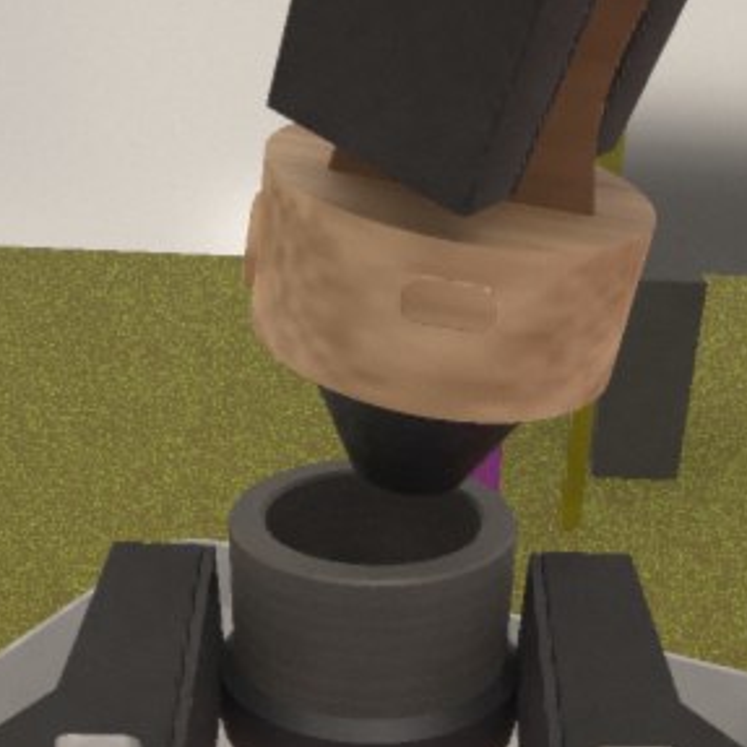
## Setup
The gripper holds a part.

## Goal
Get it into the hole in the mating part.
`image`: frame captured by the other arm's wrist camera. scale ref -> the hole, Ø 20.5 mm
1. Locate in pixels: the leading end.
(407,466)
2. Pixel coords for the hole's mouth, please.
(373,513)
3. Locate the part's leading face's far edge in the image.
(408,440)
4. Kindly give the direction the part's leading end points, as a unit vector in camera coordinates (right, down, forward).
[-0.15, 0.78, 0.60]
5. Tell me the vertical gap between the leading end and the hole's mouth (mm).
3 mm
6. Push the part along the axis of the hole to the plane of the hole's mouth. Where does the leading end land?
(406,495)
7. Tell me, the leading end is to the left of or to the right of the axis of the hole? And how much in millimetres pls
right, 3 mm
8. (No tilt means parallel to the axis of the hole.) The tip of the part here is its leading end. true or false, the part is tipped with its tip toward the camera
false
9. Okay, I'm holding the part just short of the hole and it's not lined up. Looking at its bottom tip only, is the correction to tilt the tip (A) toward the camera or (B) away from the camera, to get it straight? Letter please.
A
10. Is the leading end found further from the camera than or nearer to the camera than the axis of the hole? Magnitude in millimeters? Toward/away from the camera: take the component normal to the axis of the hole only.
further, 4 mm
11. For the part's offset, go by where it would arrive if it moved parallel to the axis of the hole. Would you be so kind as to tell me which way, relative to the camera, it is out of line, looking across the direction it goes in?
Away from the camera
